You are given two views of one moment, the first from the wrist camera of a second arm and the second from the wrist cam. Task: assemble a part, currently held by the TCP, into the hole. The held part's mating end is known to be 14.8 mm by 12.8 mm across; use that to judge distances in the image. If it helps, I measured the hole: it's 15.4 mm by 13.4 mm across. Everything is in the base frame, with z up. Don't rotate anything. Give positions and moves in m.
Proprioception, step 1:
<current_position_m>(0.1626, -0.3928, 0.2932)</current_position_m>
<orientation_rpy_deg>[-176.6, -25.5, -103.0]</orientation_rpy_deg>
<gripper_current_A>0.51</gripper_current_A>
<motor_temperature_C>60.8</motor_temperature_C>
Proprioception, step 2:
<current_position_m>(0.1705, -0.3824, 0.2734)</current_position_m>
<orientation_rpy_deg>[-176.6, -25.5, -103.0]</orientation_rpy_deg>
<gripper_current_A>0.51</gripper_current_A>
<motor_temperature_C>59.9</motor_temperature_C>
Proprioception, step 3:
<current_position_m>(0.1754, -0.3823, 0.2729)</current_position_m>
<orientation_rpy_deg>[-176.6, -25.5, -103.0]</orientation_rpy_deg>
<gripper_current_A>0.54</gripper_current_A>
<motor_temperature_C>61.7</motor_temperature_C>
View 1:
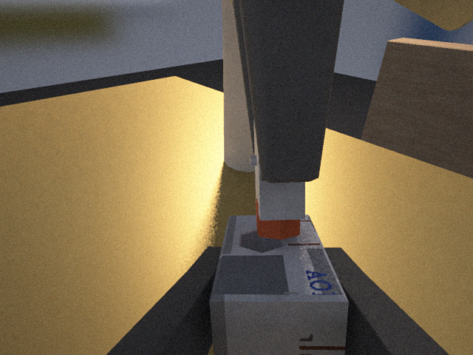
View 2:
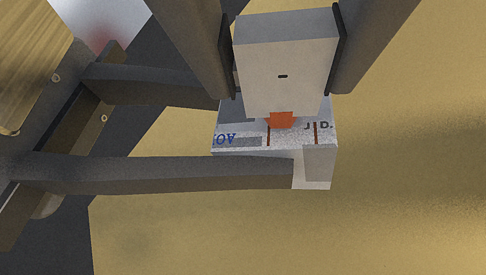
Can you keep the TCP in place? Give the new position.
(0.1754, -0.3823, 0.2729)
